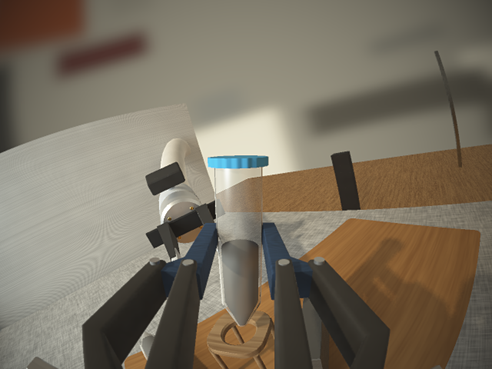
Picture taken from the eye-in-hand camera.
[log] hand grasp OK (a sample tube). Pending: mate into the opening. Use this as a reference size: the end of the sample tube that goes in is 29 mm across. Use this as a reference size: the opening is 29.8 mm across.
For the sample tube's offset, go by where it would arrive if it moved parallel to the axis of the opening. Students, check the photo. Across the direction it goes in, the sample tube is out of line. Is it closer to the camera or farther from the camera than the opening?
Closer
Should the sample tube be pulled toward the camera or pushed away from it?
pushed
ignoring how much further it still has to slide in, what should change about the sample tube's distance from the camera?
make it farther
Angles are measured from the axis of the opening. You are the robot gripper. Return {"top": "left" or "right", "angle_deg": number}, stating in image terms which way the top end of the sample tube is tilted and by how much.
{"top": "right", "angle_deg": 16}
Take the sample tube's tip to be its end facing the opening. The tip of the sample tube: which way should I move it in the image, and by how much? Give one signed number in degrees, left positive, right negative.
-16°
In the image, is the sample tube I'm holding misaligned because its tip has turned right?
No
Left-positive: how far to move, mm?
5.4 mm
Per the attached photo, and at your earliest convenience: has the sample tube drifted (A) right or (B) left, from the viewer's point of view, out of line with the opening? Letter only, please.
A
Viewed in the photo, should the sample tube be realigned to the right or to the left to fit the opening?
Left
